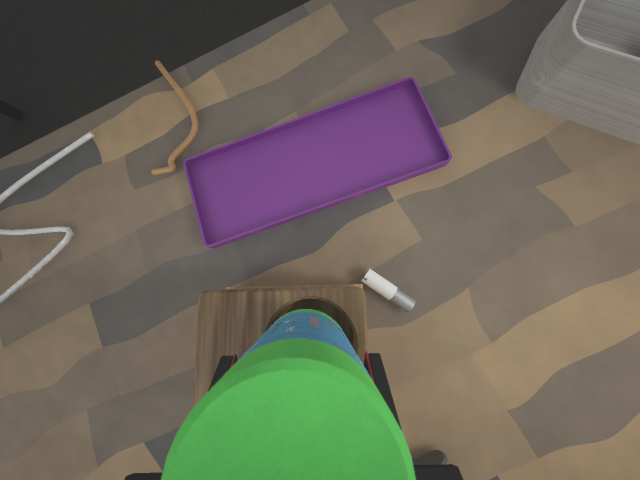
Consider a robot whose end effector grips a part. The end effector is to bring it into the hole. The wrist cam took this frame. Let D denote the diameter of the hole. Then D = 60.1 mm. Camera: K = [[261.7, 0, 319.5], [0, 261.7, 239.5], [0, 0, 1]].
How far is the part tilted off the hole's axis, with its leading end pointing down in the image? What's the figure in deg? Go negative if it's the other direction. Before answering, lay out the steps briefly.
Leading end at (305, 352)
50 mm back along its center line: (301, 383)
If it were straight, that would be at (288, 382)
The difference has a component of 1.2 px down in the image
At about 2.51 px/mm, that's 1.2 / 2.51 = 0.5 mm
Its rear end leans asin(0.5 / 50) = 1° that way, so its leading end points up in the image
So: -1
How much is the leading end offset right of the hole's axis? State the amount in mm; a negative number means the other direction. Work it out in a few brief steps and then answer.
Leading end at (305, 352), hole at (310, 344)
Gap along the axis ≈ 13.1 mm
Pushed straight in, it lands at (308, 347)
Its miss has a component of 1.8 px left
Scale that way ≈ 1.49 px/mm
Offset = 1.8 / 1.49 = 1.2 mm
So: -1.2
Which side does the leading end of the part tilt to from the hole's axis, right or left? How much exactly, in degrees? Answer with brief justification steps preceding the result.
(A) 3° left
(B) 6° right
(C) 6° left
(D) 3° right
Leading end at (305, 352)
50 mm back along its center line: (301, 383)
If it were straight, that would be at (288, 382)
The difference has a component of 12.9 px right
At about 2.3 px/mm, that's 12.9 / 2.3 = 5.6 mm
Its rear end leans asin(5.6 / 50) = 6° that way, so its leading end points left
So: C
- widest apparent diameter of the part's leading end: 84 px
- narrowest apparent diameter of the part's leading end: 79 px
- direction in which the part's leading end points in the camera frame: [-0.02, 0.16, 0.99]
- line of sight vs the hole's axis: 14°
